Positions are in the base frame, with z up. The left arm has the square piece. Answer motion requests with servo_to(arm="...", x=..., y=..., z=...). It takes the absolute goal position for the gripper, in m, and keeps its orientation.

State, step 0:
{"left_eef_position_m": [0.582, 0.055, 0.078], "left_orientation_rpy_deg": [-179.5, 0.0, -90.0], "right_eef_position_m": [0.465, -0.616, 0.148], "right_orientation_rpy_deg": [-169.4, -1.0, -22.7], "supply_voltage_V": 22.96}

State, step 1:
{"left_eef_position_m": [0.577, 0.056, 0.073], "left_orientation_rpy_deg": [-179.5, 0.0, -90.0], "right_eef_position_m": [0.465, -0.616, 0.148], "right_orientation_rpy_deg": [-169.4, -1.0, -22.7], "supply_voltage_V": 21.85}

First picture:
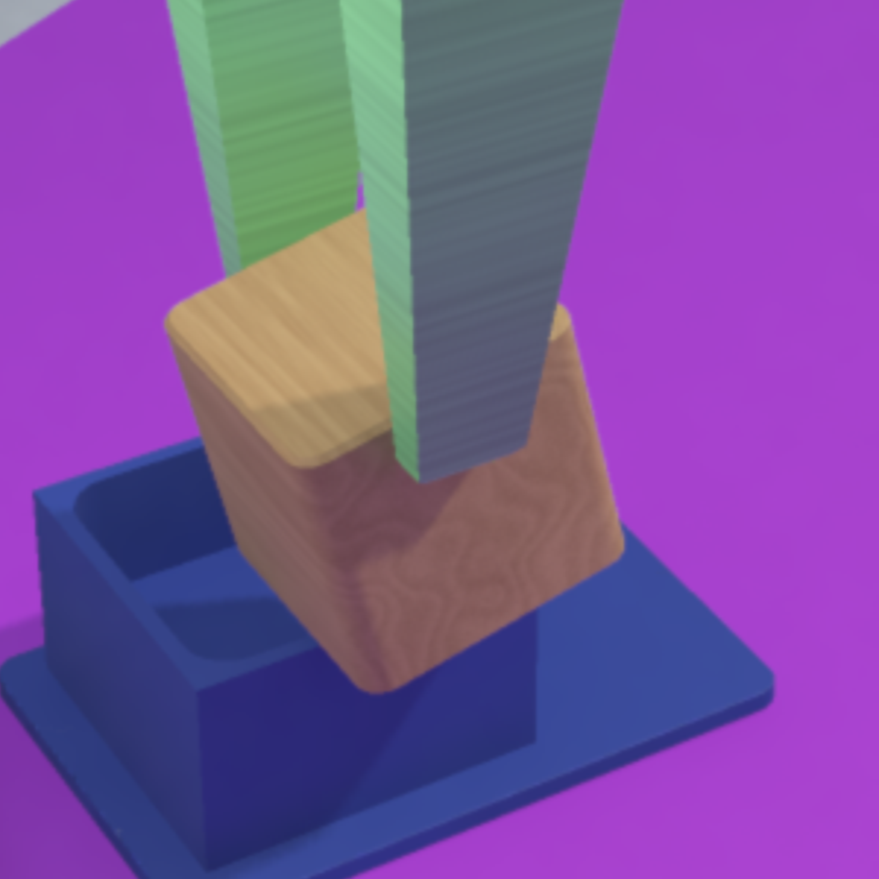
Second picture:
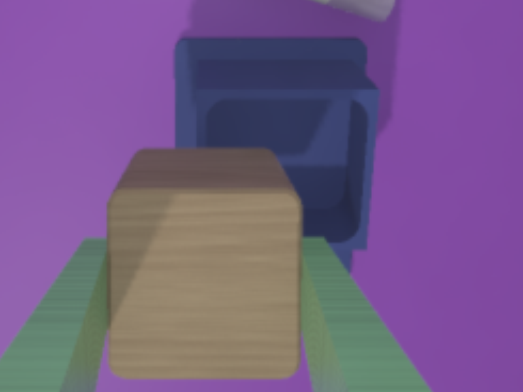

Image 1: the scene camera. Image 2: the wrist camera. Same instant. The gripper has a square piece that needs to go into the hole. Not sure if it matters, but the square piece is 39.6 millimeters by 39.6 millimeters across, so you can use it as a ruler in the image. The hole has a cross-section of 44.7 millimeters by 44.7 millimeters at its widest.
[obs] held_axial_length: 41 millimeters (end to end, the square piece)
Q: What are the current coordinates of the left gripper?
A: [0.577, 0.056, 0.073]
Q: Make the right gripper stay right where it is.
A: servo_to(arm="right", x=0.465, y=-0.616, z=0.148)
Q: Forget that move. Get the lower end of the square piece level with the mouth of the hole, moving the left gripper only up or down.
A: servo_to(arm="left", x=0.577, y=0.056, z=0.066)
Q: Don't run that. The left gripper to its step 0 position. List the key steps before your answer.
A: Now at [0.577, 0.056, 0.073]
Move by [0.005, -0.001, 0.005]
x: 0.577 + 0.005 = 0.582
y: 0.056 - 0.001 = 0.055
z: 0.073 + 0.005 = 0.078
=> servo_to(arm="left", x=0.582, y=0.055, z=0.078)
